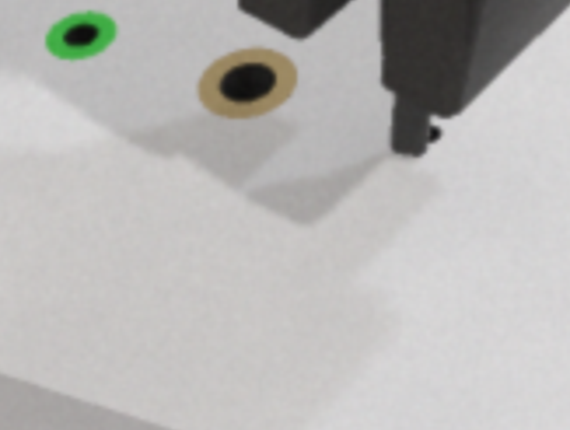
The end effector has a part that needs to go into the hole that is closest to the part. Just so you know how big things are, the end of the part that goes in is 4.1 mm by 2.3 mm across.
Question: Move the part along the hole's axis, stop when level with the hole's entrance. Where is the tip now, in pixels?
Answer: (409, 155)
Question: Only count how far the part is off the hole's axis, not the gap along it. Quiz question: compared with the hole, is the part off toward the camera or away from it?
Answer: Toward it
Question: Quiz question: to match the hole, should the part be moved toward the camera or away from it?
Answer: Away from it
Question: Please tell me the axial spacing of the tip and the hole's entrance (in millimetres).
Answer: 1.2 mm
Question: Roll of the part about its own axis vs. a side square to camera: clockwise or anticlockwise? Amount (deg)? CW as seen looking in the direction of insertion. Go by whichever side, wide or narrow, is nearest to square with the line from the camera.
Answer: Unclear from this view: somewhere between 33 deg clockwise and 3 deg clockwise. A closer look or another angle would help.
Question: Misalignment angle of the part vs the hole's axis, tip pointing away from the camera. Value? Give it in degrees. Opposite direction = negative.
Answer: 4
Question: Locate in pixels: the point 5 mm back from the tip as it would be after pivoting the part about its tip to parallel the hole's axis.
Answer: (404, 114)
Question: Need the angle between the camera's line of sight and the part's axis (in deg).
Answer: 39 deg
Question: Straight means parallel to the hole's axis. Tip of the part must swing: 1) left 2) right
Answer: 2
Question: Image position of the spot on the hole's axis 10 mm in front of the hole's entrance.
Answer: (414, 66)
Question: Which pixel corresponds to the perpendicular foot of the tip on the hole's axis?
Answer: (420, 124)
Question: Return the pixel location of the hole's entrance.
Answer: (421, 132)
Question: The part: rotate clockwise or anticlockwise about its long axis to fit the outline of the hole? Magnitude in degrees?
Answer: Can't tell exactly from this view: somewhere between 35 deg clockwise and 6 deg clockwise. A closer look or another angle would help.
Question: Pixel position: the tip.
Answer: (408, 147)
